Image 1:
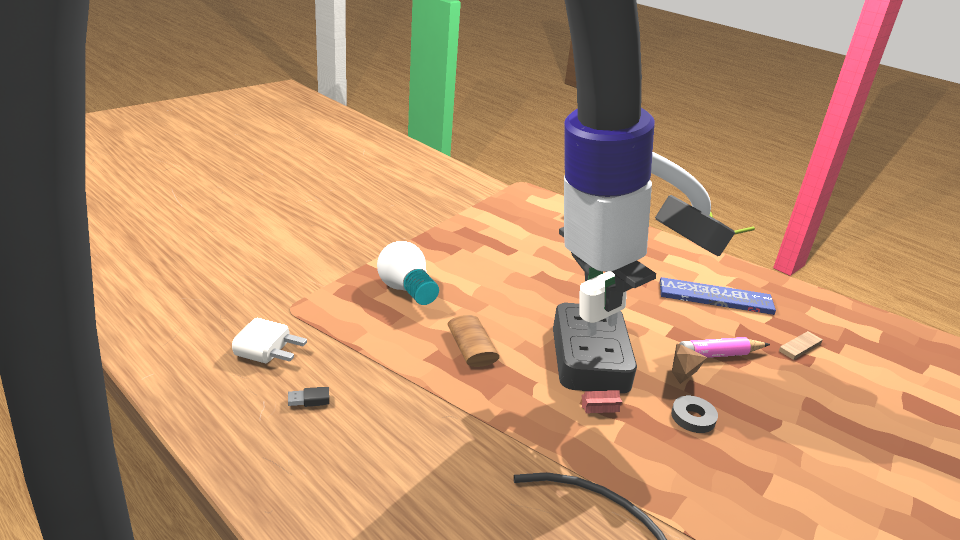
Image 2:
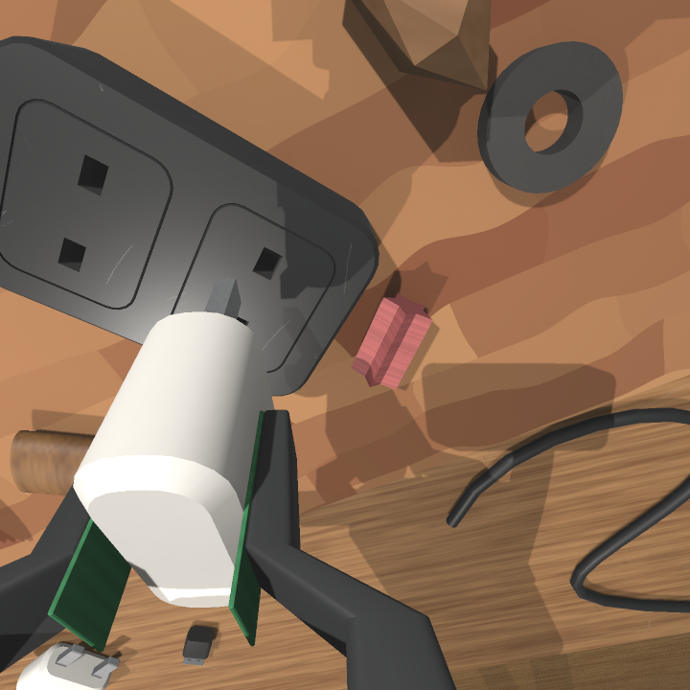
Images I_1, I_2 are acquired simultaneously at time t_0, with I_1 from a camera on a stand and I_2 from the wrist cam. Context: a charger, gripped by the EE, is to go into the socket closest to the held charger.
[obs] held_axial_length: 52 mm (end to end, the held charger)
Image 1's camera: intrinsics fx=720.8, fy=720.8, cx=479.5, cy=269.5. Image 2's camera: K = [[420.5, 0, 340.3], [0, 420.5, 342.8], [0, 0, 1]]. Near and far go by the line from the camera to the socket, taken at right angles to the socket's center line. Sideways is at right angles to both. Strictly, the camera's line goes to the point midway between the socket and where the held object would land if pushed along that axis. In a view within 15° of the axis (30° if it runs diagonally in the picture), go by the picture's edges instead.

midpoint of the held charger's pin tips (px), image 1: (602, 329)
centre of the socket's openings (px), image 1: (596, 349)
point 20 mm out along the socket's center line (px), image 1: (600, 330)
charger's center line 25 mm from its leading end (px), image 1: (602, 306)
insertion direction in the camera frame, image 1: [-0.08, 0.85, 0.52]
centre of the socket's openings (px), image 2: (250, 297)
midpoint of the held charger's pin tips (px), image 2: (239, 329)
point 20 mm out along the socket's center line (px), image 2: (238, 332)
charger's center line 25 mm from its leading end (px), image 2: (217, 412)
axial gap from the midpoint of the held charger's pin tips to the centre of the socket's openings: 20.7 mm
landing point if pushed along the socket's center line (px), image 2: (252, 293)
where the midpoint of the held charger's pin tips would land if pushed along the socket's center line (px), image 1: (598, 349)

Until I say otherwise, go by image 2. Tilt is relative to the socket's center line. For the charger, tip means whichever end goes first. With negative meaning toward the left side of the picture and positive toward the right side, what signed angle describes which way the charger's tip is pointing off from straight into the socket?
-3°

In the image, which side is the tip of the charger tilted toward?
Left

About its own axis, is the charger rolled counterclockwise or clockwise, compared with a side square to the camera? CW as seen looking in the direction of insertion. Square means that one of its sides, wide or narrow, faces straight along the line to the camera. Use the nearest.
counterclockwise

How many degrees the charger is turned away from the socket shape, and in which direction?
32° counterclockwise

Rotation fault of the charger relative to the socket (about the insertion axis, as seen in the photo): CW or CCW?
CCW

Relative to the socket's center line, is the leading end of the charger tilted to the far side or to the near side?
near side

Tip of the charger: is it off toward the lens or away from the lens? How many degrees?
Toward the lens, 9°

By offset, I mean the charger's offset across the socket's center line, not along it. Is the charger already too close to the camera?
Yes

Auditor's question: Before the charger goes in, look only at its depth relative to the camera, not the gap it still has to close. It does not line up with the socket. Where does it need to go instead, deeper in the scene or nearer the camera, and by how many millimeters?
Deeper in the scene, 1.2 mm
